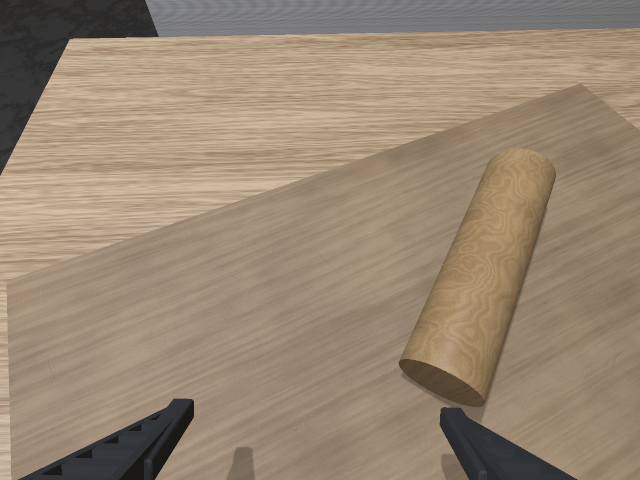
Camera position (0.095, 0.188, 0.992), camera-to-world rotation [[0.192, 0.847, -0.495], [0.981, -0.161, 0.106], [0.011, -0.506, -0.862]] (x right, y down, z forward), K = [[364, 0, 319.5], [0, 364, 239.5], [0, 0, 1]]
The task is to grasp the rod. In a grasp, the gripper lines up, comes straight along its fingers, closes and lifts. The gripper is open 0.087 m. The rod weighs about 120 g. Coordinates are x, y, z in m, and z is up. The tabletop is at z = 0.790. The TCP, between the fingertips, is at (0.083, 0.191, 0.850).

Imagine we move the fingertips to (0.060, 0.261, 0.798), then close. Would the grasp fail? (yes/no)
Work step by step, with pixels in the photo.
Open fingertips: (356, 344) and (520, 349)
Their height above the table: 0.008 m
Way in: clear.
The fingers overlap it by 0.039 m from their tips.
Width at the pads: 0.050 m
Once gripped, the pads press on it about 15° from head-on.
Weight: about 120 g
Center of mass: (485, 261)
The pads can hold that.
Answer: no
